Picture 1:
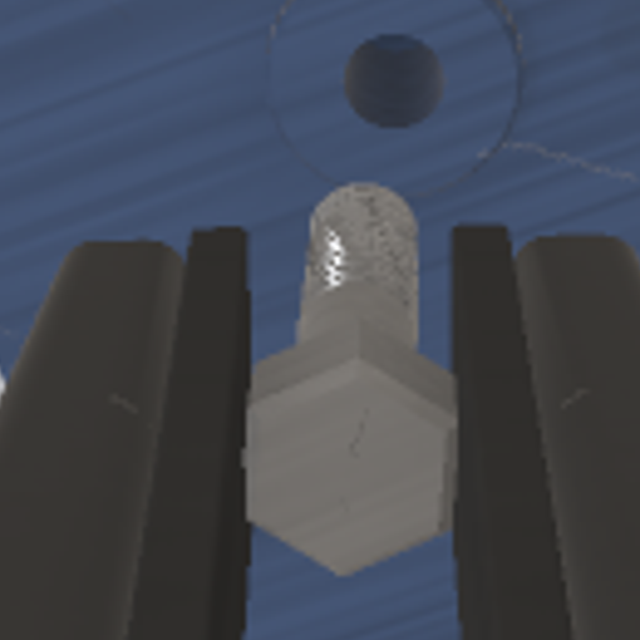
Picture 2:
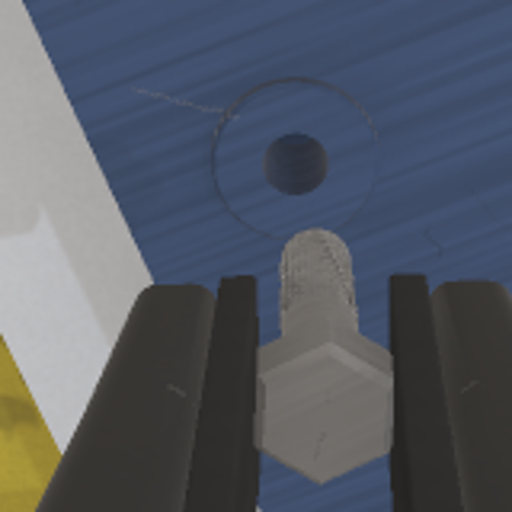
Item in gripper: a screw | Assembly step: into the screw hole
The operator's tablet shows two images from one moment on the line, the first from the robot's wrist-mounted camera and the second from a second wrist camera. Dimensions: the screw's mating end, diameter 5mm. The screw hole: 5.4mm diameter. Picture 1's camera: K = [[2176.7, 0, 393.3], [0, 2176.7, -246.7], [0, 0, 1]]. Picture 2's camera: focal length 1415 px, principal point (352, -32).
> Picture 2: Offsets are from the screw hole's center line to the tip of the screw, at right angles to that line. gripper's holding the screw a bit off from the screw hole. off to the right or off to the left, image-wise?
to the right
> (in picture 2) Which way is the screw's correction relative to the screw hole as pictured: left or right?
Left
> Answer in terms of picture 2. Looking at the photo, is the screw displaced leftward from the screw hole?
No
